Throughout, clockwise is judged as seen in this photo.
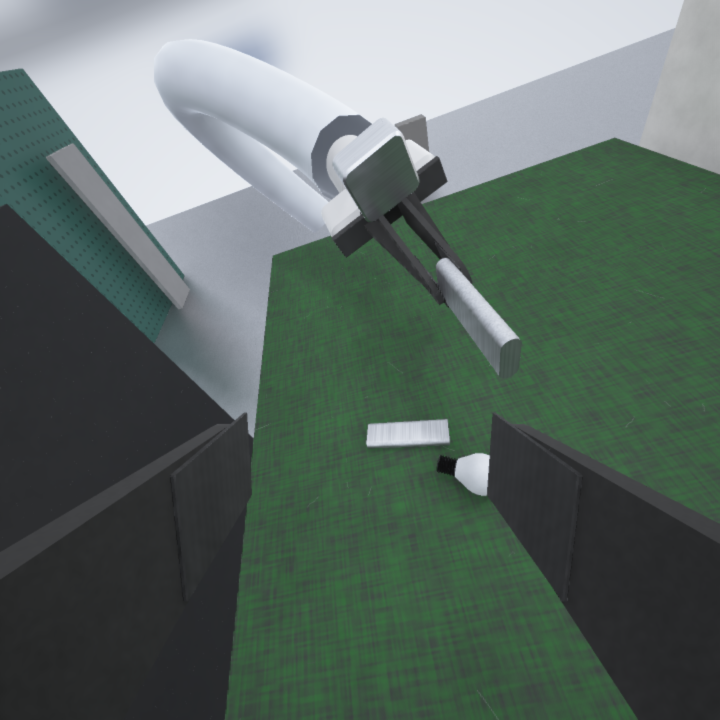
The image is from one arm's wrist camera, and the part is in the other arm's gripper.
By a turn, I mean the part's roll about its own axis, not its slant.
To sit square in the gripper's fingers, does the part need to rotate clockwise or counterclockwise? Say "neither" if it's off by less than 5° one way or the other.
Counterclockwise

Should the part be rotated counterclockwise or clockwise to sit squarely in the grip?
Counterclockwise
